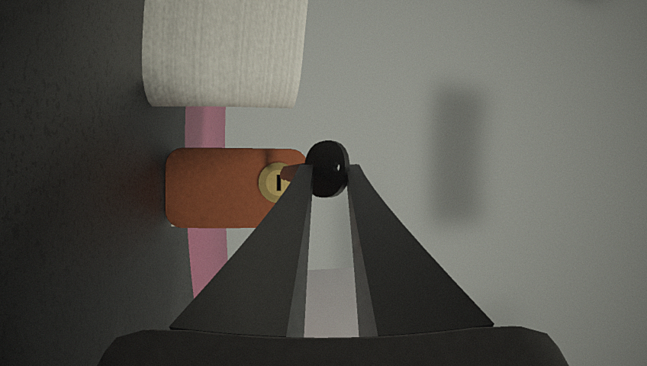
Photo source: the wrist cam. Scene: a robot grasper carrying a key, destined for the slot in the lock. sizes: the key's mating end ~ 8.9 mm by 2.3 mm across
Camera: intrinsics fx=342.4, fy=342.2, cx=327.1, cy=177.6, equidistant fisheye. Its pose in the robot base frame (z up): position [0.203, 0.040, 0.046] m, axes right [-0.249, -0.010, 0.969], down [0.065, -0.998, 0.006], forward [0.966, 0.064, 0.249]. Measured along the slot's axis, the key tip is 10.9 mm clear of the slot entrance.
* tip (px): (281,175)
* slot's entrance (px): (278,182)
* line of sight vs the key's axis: 39°
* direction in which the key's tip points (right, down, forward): [-0.72, 0.08, 0.69]
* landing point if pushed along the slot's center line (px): (279,176)
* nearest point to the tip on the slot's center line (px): (281,181)
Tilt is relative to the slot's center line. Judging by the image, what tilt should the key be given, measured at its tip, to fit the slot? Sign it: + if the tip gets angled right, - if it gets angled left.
32°
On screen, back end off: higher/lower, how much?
Higher, 2°
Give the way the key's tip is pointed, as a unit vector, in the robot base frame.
[0.85, -0.03, -0.52]
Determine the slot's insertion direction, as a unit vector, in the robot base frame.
[1.00, 0.00, 0.00]
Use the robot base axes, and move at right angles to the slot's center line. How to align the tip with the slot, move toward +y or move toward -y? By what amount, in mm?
-y, 3.5 mm
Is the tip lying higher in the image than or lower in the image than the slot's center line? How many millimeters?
higher, 3.5 mm
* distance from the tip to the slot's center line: 3.5 mm
